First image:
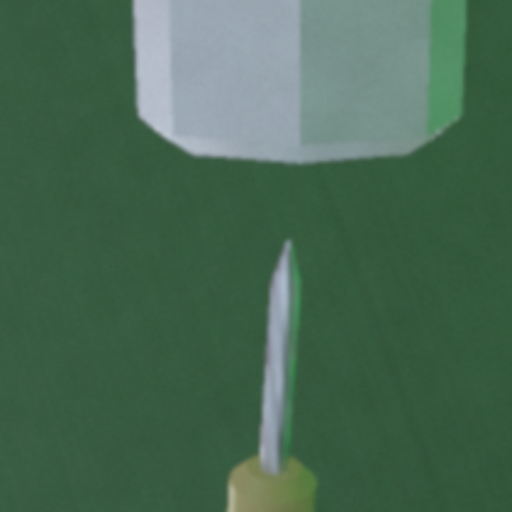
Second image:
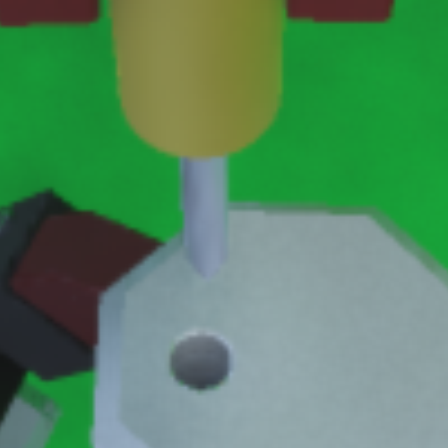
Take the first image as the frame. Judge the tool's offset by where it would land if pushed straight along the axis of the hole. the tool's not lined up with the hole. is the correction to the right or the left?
to the left
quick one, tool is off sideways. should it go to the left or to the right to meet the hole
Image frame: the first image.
to the left
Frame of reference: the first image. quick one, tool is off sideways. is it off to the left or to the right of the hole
to the right
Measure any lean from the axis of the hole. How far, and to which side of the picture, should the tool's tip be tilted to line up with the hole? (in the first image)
4.0° to the left
